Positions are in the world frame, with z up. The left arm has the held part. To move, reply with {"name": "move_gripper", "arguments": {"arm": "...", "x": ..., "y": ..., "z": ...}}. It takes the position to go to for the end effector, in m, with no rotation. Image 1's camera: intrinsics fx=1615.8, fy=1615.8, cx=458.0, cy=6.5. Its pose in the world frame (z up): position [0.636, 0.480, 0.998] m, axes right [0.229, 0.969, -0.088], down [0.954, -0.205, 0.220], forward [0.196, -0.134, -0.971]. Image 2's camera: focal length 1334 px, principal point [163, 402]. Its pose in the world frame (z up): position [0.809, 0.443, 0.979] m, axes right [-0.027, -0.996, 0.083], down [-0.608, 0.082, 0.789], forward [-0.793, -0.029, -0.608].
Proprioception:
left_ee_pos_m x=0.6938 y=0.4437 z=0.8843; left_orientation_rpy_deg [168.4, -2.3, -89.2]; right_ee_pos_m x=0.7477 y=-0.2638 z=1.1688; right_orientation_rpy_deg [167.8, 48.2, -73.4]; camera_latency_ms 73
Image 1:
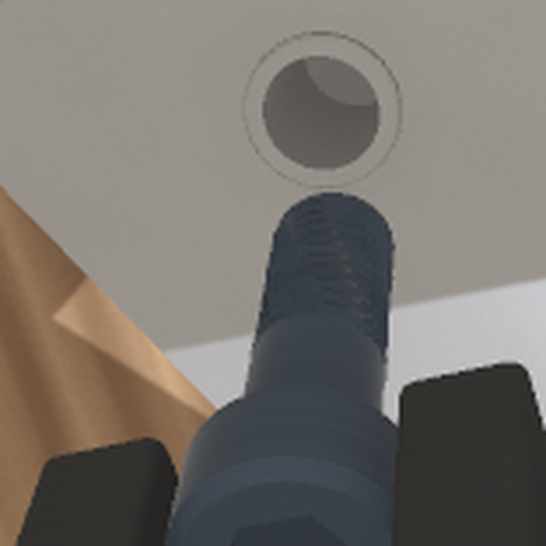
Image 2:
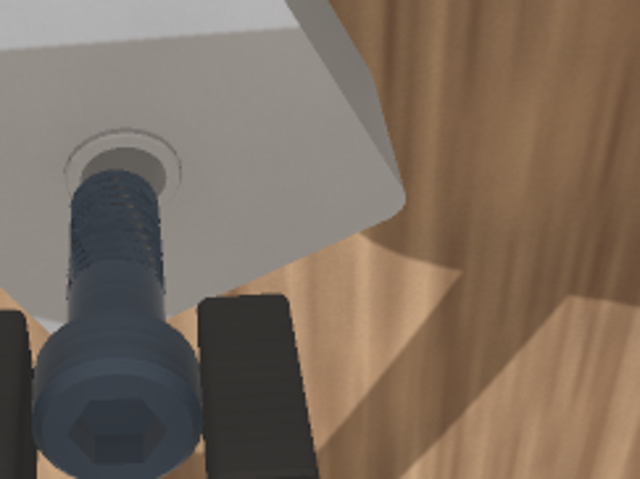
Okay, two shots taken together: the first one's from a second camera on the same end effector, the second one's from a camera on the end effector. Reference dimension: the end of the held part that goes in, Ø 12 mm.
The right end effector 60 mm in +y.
{"name": "move_gripper", "arguments": {"arm": "right", "x": 0.7477, "y": -0.2038, "z": 1.1688}}

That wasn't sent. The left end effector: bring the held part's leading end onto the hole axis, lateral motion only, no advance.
{"name": "move_gripper", "arguments": {"arm": "left", "x": 0.6846, "y": 0.4421, "z": 0.8843}}

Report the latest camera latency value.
73 ms
